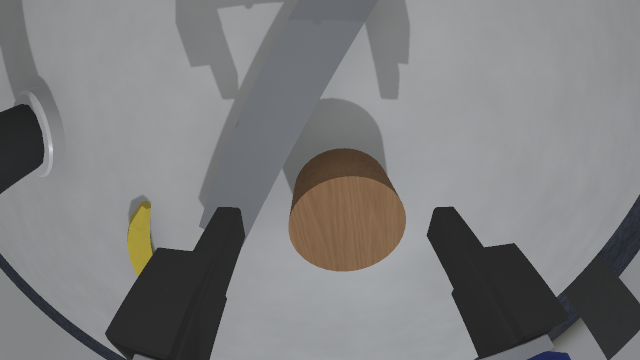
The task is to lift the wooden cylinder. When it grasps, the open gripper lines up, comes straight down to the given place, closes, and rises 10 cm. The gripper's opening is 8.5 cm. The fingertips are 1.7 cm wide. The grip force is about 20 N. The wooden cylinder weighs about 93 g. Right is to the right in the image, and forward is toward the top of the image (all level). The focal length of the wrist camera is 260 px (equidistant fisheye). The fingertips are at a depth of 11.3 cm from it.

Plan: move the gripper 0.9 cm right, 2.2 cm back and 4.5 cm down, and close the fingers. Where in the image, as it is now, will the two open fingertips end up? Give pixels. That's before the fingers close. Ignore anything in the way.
[280, 209] and [410, 208]

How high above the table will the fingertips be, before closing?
2.2 cm

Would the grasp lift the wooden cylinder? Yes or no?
Yes

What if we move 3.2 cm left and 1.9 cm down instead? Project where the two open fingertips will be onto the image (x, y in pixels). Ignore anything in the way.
[196, 199] and [356, 202]

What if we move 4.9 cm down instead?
[263, 175] and [400, 176]

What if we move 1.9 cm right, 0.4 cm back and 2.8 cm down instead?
[291, 198] and [440, 198]

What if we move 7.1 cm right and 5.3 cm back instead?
[384, 294] and [501, 278]
